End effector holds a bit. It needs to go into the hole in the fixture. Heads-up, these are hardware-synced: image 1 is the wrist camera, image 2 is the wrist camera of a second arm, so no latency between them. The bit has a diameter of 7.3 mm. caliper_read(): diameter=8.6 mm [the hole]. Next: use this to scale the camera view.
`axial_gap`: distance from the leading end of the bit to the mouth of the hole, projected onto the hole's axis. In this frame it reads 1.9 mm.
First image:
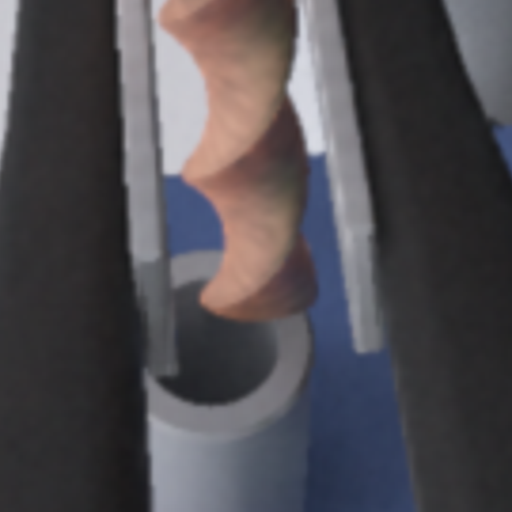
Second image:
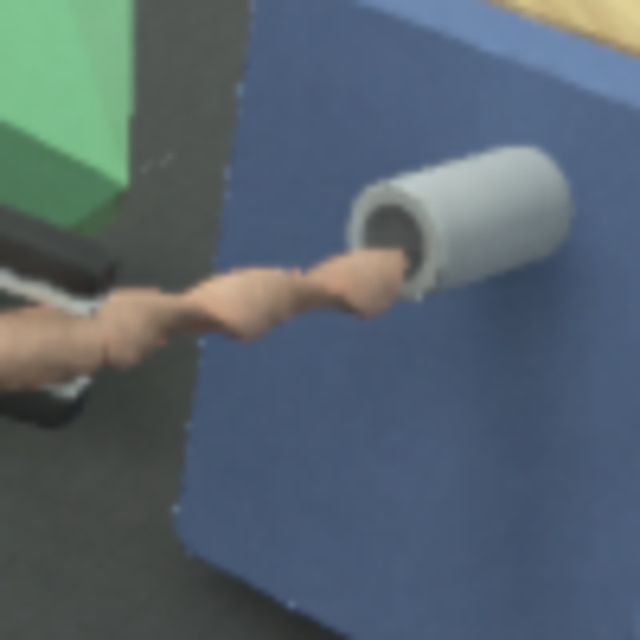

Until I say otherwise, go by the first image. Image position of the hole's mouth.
(211, 341)
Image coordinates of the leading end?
(259, 295)
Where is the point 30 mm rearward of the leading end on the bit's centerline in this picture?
(234, 74)
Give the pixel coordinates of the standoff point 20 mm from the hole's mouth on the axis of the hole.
(211, 187)
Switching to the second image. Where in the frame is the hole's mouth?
(393, 242)
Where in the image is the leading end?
(389, 280)
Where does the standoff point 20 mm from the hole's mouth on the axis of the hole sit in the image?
(271, 280)
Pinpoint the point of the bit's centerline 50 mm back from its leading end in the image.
(47, 343)
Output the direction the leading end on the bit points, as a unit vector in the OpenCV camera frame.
[0.69, -0.08, 0.72]
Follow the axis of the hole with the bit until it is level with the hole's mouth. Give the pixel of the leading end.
(400, 276)
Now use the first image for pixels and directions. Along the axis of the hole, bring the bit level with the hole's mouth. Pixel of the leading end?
(259, 309)
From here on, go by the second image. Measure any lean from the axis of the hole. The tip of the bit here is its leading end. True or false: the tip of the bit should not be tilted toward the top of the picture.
False
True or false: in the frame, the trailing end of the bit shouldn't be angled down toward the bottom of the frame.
False
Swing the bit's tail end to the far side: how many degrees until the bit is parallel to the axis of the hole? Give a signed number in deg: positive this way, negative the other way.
-0.1
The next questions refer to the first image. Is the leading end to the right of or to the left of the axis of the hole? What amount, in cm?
Right, 0.29 cm
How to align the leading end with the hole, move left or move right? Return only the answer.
Left
